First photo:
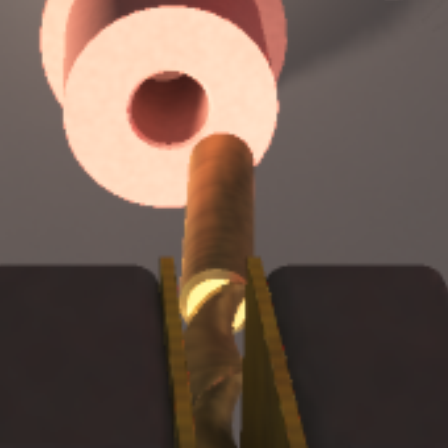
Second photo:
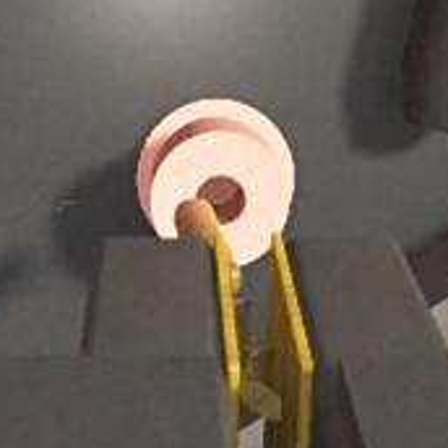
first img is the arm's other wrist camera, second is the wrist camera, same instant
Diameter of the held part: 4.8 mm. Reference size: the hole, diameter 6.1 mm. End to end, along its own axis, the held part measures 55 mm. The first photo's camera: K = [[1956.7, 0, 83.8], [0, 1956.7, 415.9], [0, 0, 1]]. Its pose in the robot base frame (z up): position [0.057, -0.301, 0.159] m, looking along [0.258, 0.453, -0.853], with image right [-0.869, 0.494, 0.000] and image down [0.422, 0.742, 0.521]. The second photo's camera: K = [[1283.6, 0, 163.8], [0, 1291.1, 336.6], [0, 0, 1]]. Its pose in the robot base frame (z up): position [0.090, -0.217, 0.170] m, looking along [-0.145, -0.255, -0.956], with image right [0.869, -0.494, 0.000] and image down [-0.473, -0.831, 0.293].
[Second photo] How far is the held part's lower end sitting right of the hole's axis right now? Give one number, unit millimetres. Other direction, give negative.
-3

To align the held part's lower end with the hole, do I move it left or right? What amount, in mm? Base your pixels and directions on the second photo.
Right, 3 mm

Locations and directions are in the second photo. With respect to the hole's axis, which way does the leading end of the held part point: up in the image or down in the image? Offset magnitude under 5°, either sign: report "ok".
ok

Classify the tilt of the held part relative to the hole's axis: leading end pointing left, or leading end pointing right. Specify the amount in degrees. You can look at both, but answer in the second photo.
Left, 4°

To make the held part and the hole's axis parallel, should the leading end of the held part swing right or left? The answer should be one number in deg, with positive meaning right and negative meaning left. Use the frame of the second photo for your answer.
4
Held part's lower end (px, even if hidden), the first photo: [221, 160]
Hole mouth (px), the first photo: [170, 109]
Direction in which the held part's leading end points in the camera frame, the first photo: [0.07, -0.48, 0.87]
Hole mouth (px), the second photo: [219, 201]
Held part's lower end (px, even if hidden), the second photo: [193, 216]
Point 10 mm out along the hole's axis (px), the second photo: [223, 218]
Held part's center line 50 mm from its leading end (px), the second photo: [253, 375]
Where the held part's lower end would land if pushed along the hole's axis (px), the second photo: [191, 200]
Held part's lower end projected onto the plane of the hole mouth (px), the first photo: [214, 110]

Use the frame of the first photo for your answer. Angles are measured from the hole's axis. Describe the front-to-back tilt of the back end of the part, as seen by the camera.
Leaning toward the camera

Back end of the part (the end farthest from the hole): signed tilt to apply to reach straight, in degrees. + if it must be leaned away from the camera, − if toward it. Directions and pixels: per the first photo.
3°
